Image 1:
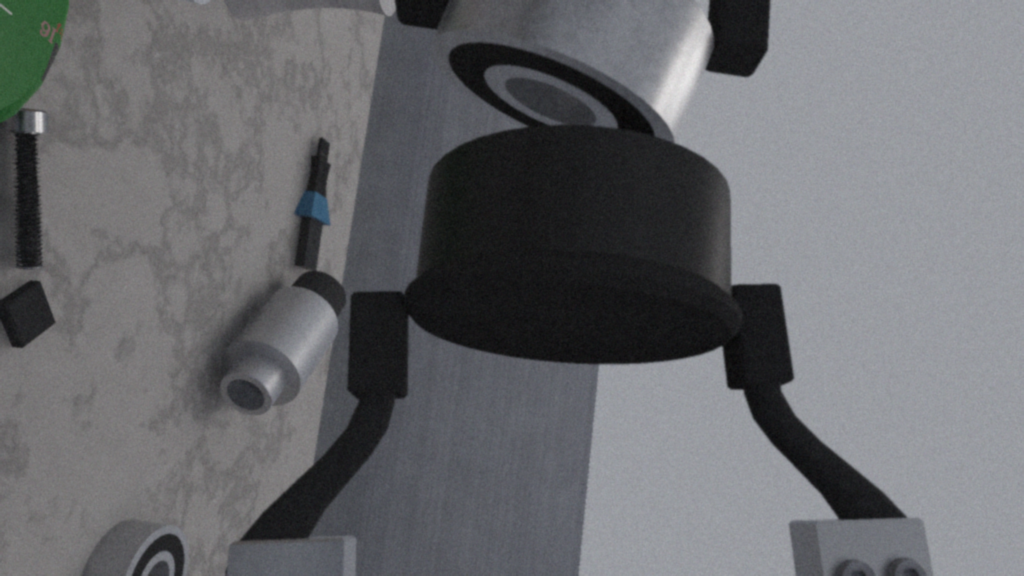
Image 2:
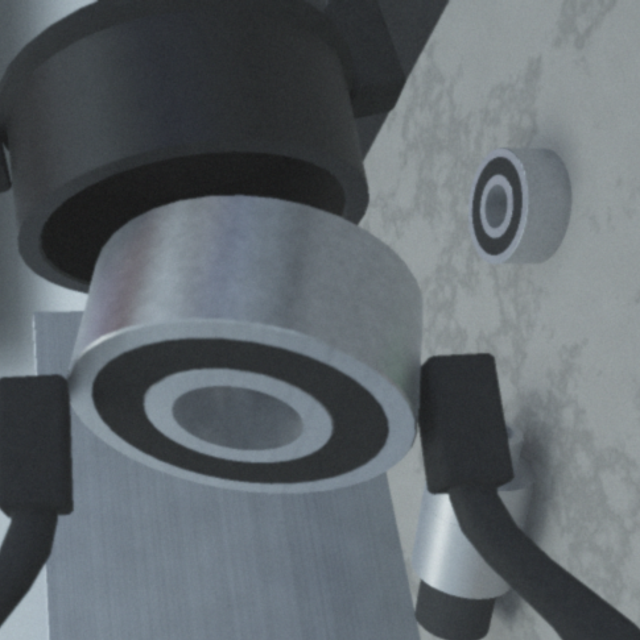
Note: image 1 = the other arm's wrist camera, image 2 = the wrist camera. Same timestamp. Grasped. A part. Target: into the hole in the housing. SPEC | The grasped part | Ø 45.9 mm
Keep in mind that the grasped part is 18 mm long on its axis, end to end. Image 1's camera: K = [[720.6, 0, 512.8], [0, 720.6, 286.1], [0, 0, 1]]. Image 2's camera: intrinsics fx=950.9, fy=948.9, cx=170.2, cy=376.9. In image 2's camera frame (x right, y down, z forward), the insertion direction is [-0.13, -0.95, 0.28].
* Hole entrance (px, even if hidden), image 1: [576, 201]
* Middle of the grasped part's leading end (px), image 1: [550, 103]
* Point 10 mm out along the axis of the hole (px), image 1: [579, 151]
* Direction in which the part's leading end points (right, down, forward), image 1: [-0.38, 0.92, -0.06]
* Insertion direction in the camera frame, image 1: [-0.08, 0.95, -0.30]
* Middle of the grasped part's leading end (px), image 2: [254, 306]
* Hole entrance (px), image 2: [194, 232]
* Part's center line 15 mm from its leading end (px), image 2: [240, 398]
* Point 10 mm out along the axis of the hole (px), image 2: [203, 293]
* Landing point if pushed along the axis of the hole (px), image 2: [238, 208]
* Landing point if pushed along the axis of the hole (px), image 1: [544, 181]

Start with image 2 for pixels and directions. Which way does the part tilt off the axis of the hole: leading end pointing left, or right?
Right

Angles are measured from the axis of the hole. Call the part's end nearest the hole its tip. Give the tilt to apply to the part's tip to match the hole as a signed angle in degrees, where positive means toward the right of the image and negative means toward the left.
-15°

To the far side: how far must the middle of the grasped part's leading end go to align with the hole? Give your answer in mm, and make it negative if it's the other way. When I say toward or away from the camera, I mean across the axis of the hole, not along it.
5.8

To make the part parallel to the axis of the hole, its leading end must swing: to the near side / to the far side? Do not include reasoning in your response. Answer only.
Near side

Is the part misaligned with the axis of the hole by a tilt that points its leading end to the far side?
Yes

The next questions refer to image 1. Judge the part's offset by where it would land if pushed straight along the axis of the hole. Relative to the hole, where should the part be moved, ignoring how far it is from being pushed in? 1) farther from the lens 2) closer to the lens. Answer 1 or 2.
1

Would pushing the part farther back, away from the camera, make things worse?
No

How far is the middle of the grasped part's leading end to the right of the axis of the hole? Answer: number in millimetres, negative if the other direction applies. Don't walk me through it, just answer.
-5.7
